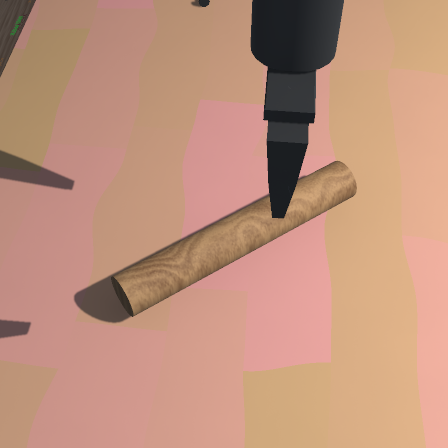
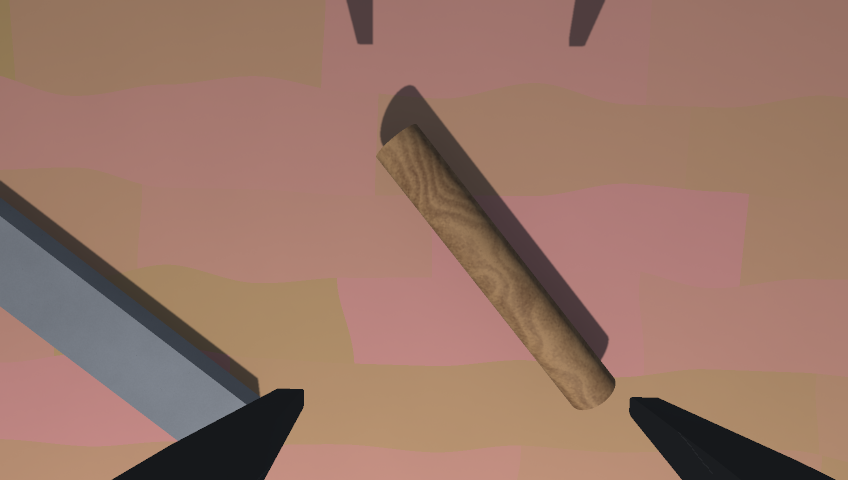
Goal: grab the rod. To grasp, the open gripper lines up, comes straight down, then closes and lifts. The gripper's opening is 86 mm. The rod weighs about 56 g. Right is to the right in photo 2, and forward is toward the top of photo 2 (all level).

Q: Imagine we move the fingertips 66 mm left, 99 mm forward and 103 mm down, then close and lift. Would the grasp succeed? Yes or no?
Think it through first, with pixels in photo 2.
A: Open fingertips: (233, 112) and (403, 114)
Their height above the table: 18 mm
Way in: clear.
Between the pads: nothing. They close 7 mm to the side of it.
Answer: No

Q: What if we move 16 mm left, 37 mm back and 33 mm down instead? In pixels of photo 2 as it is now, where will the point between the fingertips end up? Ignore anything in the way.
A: (411, 458)

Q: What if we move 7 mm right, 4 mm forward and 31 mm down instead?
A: (478, 346)

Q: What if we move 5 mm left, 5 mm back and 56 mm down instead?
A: (442, 347)
